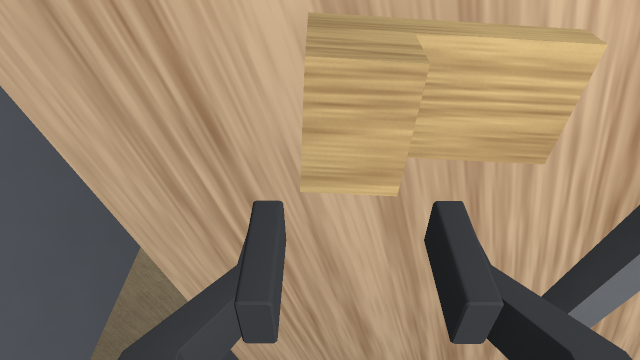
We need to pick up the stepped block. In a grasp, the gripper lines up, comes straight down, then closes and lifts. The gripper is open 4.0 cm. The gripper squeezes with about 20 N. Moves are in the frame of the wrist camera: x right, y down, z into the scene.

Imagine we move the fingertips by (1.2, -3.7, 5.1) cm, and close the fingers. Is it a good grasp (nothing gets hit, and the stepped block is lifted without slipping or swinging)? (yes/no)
no

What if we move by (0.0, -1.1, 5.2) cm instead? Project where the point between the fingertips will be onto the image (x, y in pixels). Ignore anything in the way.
(344, 182)

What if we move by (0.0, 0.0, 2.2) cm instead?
(350, 214)

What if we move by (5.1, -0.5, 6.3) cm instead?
(459, 194)

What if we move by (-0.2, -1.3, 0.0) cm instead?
(348, 175)
